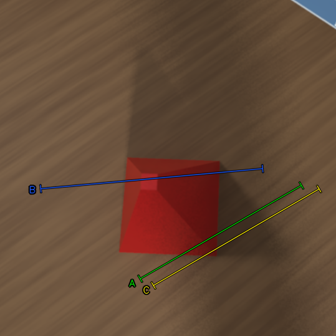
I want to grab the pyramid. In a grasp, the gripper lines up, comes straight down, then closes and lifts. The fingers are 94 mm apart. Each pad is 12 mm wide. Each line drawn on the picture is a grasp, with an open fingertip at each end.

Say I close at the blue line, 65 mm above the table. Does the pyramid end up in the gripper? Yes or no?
Yes
